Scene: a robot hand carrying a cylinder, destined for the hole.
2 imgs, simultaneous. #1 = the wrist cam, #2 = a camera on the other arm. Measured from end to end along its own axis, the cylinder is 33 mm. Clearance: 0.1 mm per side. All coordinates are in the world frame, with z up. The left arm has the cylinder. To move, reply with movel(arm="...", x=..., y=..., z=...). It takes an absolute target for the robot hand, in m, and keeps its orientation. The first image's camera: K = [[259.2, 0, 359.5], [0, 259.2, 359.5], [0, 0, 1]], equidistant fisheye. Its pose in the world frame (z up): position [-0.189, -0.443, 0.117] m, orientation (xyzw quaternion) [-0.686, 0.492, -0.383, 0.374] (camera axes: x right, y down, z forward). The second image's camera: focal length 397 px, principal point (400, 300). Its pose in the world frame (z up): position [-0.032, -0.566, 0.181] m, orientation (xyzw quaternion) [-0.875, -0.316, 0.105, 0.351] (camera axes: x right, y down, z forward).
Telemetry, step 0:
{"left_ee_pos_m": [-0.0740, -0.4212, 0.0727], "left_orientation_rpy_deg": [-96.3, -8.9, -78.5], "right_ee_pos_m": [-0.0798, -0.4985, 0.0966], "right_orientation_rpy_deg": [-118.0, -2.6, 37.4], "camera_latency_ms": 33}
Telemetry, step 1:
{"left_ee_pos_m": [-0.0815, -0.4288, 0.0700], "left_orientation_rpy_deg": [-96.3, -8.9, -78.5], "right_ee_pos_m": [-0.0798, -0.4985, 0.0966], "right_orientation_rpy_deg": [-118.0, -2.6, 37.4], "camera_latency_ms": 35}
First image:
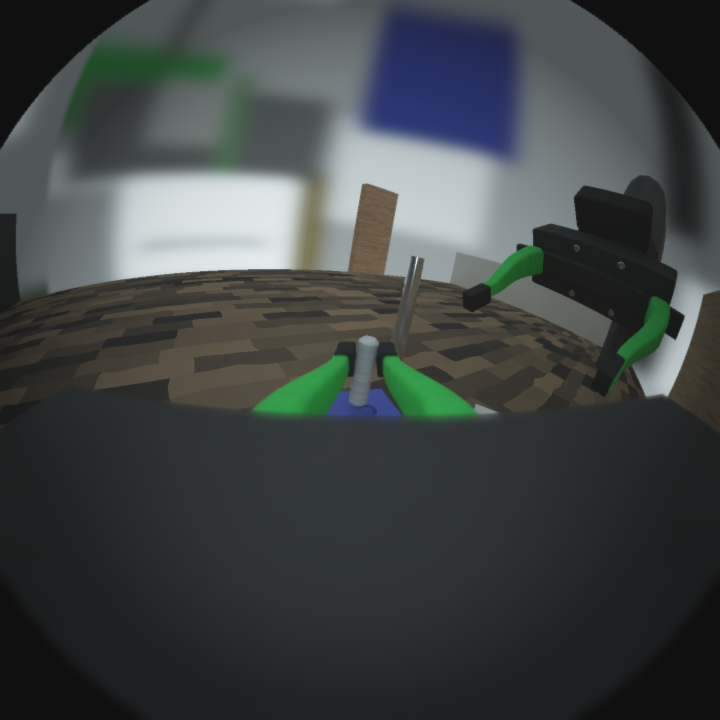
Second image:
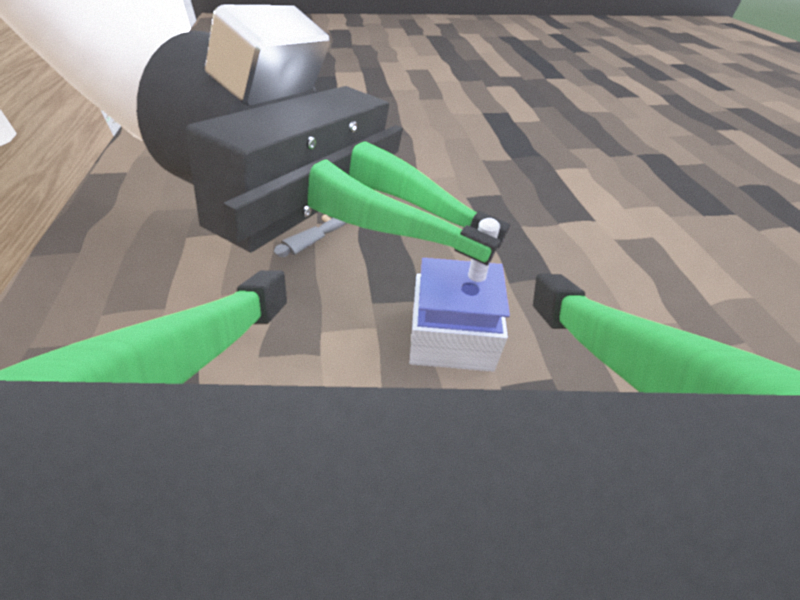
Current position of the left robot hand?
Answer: [-0.0815, -0.4288, 0.0700]
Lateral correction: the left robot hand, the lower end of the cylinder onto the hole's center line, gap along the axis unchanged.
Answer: movel(arm="left", x=-0.0808, y=-0.4345, z=0.0700)
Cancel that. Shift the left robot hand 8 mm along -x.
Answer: movel(arm="left", x=-0.0895, y=-0.4288, z=0.0700)
